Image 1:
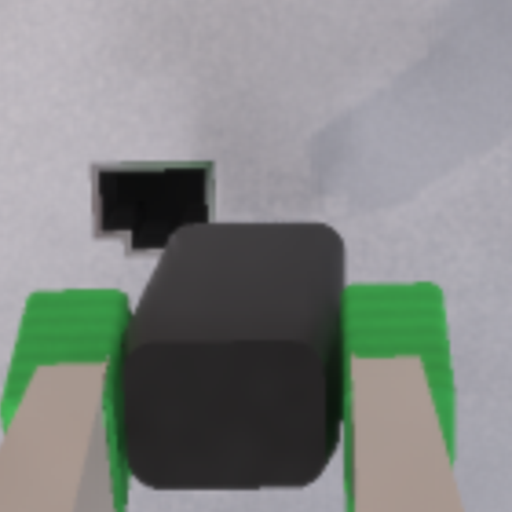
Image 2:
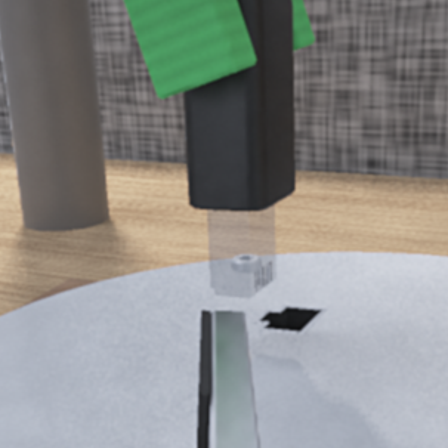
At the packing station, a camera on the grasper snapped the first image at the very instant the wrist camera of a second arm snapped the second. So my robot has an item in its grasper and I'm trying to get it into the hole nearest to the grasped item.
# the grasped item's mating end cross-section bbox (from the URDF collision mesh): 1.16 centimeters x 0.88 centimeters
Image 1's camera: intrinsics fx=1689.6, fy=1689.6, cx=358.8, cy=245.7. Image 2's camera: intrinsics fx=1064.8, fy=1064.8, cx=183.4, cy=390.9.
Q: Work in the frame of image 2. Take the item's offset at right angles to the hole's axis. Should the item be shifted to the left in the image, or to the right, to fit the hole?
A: It should be shifted to the right.

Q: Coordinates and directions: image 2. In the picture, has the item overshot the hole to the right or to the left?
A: It has overshot to the left.

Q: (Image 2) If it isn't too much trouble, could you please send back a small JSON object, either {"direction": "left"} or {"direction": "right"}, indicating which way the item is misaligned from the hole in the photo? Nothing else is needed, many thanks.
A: {"direction": "left"}

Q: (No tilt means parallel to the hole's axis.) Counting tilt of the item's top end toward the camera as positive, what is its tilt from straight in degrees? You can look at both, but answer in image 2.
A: -2°

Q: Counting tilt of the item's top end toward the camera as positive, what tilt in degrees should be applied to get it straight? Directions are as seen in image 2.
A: 2°

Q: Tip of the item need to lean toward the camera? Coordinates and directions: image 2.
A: No

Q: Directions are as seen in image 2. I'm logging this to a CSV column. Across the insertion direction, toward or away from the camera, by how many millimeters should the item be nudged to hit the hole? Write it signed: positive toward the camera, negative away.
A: -10.7

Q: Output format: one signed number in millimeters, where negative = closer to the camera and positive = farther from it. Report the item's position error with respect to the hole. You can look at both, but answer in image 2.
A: -10.7

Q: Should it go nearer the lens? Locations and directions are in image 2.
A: No
